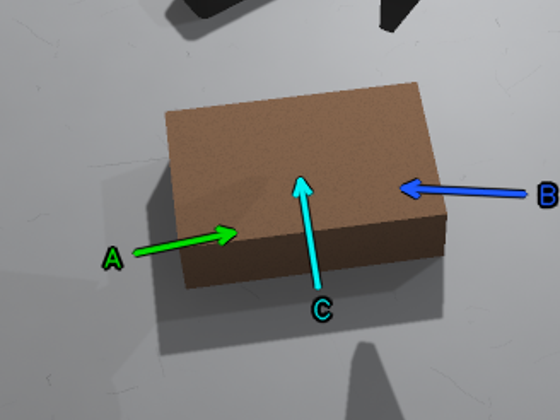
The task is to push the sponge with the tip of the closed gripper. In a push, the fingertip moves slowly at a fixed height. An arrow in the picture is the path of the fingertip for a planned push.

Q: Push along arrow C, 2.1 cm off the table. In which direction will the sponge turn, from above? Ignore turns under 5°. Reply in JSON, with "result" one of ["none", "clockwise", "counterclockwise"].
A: {"result": "none"}
